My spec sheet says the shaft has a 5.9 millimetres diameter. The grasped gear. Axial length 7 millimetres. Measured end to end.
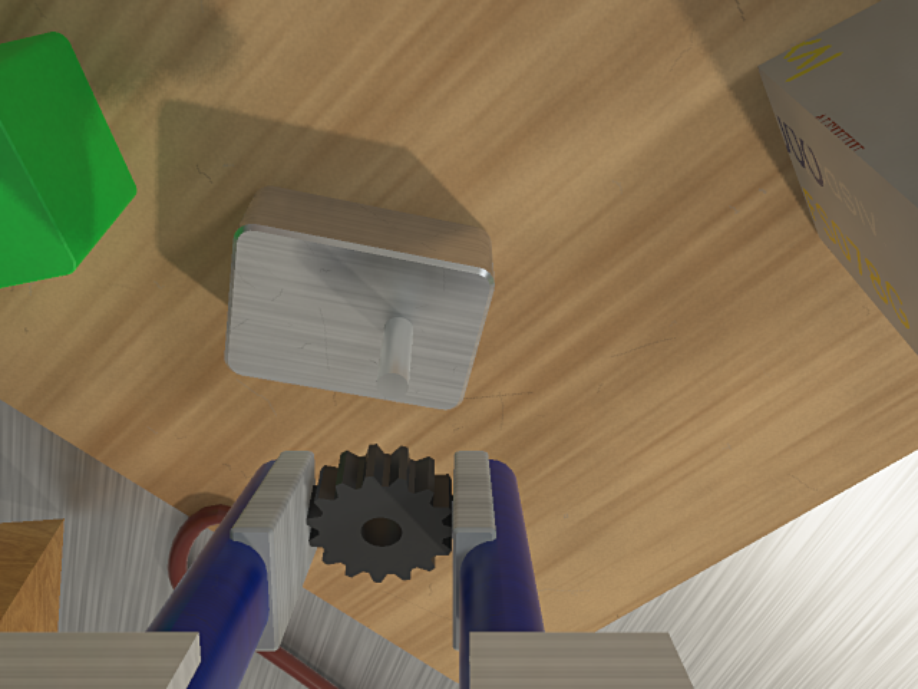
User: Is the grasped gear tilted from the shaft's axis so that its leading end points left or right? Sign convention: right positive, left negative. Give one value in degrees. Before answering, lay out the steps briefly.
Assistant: Leading end at (384, 498)
10 mm back along its center line: (380, 545)
If it were straight, that would be at (379, 545)
The difference has a component of 0.6 px right
At about 6.57 px/mm, that's 0.6 / 6.57 = 0.1 mm
Its back end leans asin(0.1 / 10) = 1° that way, so its leading end points left
Answer: -1
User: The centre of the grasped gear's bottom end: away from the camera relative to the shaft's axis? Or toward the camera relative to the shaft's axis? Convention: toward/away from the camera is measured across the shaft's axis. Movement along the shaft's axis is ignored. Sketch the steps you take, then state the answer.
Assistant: Leading end at (384, 498), shaft at (392, 386)
Gap along the axis ≈ 22.7 mm
Pushed straight on, it lands at (393, 411)
Its miss has a component of 25.2 px away from the camera
Scale that way ≈ 4.31 px/mm
Offset = 25.2 / 4.31 = 5.8 mm
Answer: Away
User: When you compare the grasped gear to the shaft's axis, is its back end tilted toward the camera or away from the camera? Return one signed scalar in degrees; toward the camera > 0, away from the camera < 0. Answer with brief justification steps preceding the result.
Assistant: If it were straight, the grasped gear would be seen about 45° from end-on
It's seen about 45° from end-on
Its back end leans 45 - 45 = 0°
Answer: 0
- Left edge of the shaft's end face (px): (376, 384)
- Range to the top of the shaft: 14.9 cm
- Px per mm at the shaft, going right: 5.5
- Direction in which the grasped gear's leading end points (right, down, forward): [-0.01, -0.56, 0.83]
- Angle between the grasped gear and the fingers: 22 degrees
